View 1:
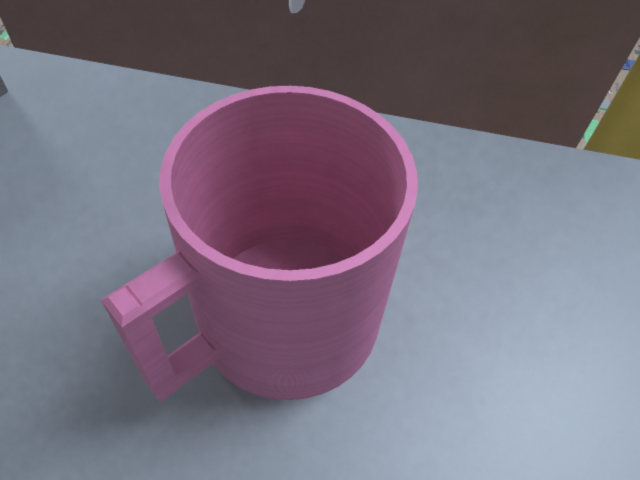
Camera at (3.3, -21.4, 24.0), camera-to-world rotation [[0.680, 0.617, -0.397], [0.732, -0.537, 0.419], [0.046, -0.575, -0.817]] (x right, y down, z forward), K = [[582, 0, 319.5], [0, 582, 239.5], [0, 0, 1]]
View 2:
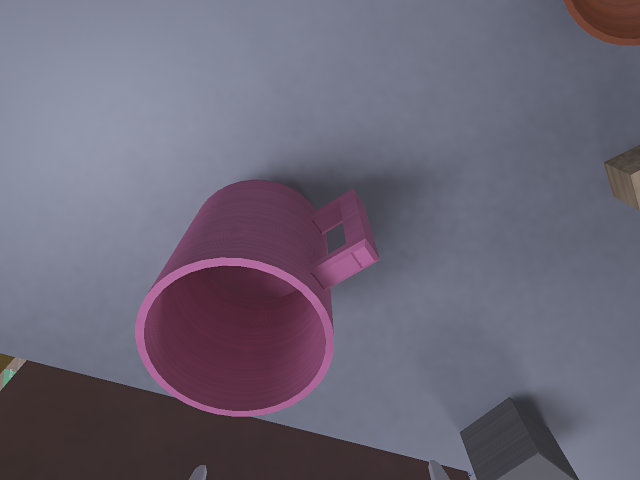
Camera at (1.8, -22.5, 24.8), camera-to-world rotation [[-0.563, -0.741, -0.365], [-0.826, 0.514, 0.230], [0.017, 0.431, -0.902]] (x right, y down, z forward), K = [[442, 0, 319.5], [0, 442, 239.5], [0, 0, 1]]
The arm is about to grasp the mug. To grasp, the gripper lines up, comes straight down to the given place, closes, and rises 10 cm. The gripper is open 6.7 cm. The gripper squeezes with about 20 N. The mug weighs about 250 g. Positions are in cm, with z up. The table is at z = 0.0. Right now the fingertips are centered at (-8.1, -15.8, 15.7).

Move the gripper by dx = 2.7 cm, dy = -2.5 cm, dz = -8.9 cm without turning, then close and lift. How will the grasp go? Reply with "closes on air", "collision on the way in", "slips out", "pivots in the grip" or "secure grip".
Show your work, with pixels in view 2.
Open fingertips: (252, 233) and (402, 231)
Their height above the table: 6.8 cm
Way in: a finger hits the mug at (243, 267).
Answer: collision on the way in
